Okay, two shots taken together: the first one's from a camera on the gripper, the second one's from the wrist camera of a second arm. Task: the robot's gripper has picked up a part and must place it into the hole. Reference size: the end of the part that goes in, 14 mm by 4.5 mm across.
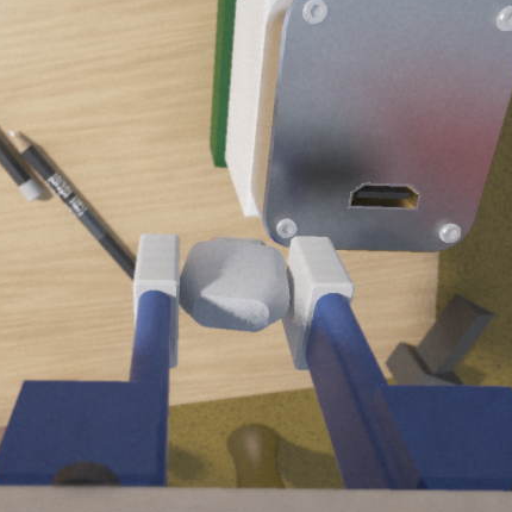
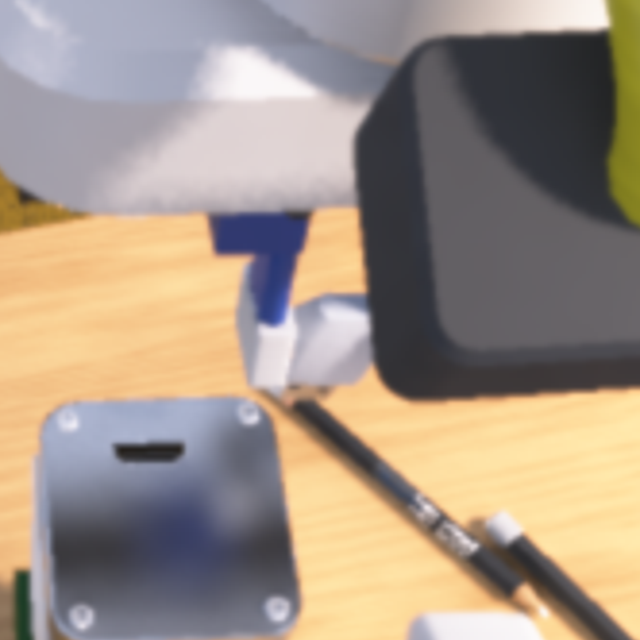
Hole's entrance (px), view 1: (385, 196)
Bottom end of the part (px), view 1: (237, 246)
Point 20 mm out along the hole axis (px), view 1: (430, 234)
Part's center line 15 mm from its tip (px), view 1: (234, 276)
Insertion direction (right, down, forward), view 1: [-0.01, -0.39, 0.92]
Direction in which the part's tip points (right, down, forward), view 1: [0.15, -0.33, 0.93]
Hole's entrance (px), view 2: (149, 452)
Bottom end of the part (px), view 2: (300, 390)
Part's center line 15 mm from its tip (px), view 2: (325, 348)
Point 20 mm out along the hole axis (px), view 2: (157, 394)
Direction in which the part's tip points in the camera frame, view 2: [-0.17, 0.43, 0.89]
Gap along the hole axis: 2.3 mm
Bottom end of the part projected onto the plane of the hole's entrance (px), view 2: (298, 396)
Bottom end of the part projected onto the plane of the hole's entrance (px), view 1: (236, 242)
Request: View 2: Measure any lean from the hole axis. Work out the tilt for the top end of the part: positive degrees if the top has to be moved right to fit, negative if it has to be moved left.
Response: -9°
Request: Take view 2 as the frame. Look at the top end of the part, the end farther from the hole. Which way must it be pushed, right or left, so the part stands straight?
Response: Left
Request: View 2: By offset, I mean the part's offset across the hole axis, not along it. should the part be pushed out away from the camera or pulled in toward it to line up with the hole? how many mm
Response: pulled in toward the camera, 20.5 mm
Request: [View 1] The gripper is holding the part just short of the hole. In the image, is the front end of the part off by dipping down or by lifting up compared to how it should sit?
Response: down
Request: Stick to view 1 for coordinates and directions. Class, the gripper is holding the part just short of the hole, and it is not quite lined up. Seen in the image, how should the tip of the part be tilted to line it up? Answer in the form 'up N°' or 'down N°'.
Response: up 3°
